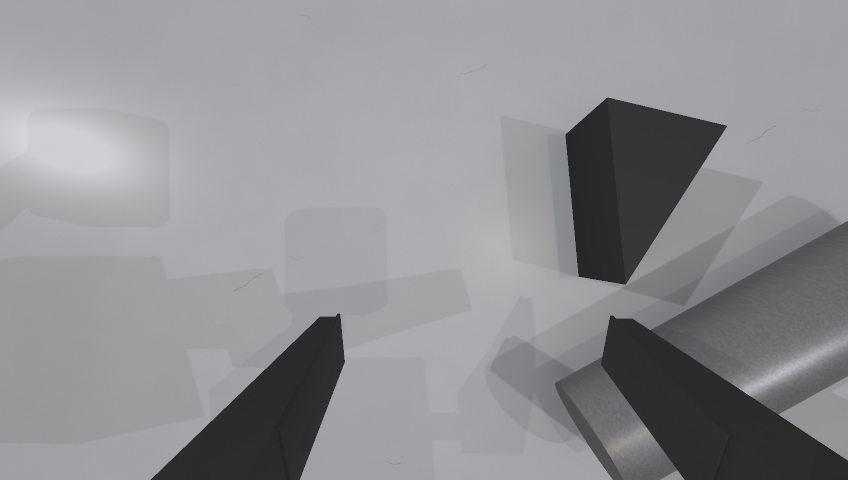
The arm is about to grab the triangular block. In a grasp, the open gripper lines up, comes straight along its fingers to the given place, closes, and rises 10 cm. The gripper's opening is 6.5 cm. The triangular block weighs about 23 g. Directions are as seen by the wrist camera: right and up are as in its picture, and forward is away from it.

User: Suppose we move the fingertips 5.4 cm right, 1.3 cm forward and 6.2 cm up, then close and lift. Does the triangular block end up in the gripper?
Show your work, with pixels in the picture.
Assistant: Open fingertips: (540, 112) and (771, 110)
Their height above the table: 2.8 cm
Way in: clear.
The fingers overlap it by 0.4 cm from their tips.
Width at the pads: 3.3 cm
Once gripped, the pads press on it about 10° from head-on.
Weight: about 23 g
Center of mass: (622, 180)
The pads can hold that.
Answer: Yes
